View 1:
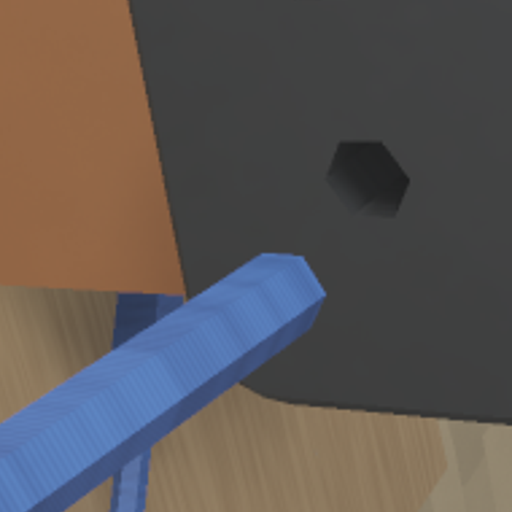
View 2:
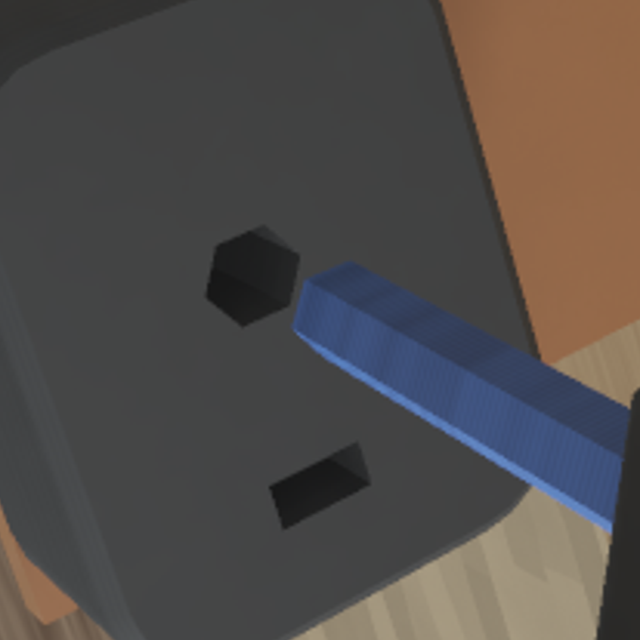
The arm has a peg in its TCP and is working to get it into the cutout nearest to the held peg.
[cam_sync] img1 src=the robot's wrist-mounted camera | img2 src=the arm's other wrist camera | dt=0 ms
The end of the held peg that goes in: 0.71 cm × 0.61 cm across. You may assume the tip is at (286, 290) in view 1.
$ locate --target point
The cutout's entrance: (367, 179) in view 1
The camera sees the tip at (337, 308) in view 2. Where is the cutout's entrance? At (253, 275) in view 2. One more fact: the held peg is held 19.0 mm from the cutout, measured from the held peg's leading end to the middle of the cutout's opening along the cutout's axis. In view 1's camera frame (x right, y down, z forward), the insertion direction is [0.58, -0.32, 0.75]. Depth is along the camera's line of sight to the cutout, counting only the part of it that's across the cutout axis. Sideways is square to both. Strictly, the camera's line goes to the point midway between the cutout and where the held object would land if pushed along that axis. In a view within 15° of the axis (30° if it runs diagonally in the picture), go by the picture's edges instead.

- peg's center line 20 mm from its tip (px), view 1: (154, 382)
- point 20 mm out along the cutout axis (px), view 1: (261, 268)
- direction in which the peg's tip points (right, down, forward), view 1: [0.61, -0.25, 0.75]
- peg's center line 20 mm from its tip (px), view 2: (485, 393)
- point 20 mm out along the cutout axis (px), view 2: (368, 332)
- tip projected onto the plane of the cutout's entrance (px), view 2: (229, 256)
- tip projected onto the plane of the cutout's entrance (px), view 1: (384, 204)

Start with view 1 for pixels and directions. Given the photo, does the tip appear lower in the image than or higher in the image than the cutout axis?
lower

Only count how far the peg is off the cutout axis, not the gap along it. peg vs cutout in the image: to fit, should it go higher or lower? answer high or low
high

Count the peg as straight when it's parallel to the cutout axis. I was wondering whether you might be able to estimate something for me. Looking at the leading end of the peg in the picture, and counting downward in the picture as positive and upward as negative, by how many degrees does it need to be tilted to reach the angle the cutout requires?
-4°

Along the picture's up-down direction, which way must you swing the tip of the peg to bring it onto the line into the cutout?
Upward

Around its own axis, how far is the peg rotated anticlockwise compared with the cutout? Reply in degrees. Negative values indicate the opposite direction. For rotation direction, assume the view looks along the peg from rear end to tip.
-2

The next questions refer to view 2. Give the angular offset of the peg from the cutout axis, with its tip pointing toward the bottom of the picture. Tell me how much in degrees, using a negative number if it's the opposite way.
-2

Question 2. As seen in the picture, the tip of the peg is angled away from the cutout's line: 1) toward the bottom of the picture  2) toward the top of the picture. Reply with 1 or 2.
2
